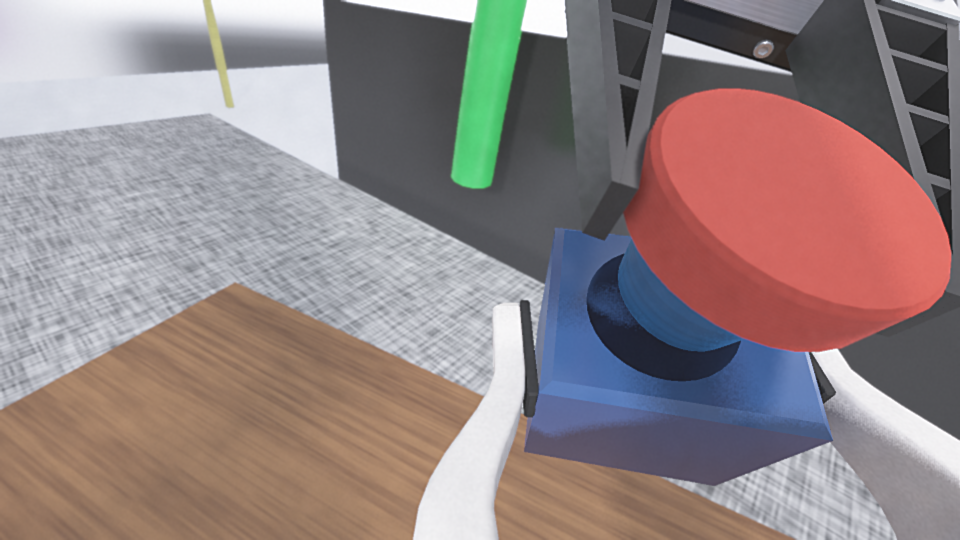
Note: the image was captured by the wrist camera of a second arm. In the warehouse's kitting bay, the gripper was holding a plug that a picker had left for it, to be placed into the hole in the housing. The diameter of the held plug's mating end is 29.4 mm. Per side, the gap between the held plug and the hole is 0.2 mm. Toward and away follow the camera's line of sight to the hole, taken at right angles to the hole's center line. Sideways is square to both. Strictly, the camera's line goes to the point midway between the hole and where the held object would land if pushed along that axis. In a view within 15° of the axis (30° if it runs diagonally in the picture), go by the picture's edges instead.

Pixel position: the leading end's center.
(679,291)
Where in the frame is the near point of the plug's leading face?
(652,334)
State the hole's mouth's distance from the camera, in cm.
9.3 cm
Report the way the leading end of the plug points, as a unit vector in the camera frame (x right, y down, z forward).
[-0.14, 0.53, 0.84]
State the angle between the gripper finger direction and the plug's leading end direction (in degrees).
90°
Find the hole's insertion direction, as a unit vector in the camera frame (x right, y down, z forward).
[0.02, 0.57, 0.82]
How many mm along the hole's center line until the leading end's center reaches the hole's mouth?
3.3 mm
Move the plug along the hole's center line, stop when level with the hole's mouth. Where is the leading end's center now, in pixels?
(673,300)
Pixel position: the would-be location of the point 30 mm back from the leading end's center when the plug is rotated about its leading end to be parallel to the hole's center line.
(756,176)
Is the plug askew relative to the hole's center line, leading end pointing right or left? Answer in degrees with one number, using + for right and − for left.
-9
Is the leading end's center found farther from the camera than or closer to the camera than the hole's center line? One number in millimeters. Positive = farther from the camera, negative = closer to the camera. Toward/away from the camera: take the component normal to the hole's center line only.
3.3
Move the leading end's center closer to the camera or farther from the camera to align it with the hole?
Closer
